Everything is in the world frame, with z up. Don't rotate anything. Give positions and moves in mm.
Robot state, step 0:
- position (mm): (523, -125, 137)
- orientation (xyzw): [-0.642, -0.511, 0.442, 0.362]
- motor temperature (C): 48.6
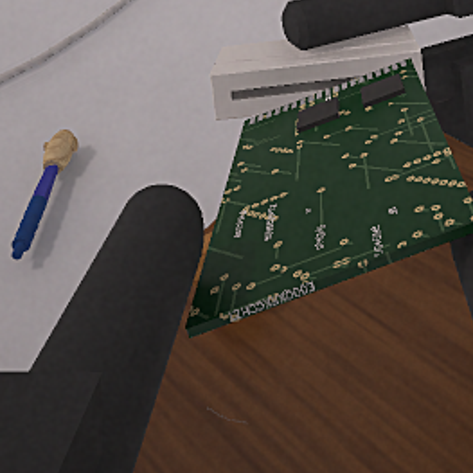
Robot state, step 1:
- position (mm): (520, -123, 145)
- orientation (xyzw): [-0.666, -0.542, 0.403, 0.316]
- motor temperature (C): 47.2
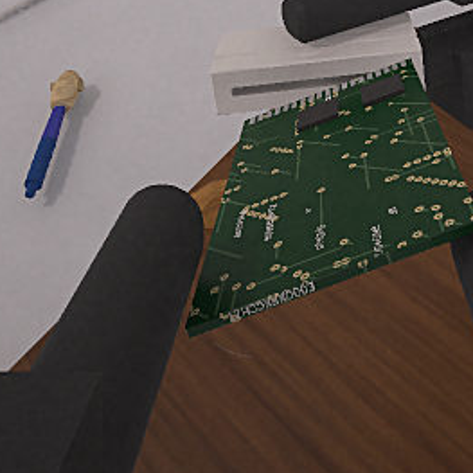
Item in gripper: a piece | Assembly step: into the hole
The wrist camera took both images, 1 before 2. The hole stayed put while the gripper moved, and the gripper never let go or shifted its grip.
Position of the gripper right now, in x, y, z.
(520, -123, 145)
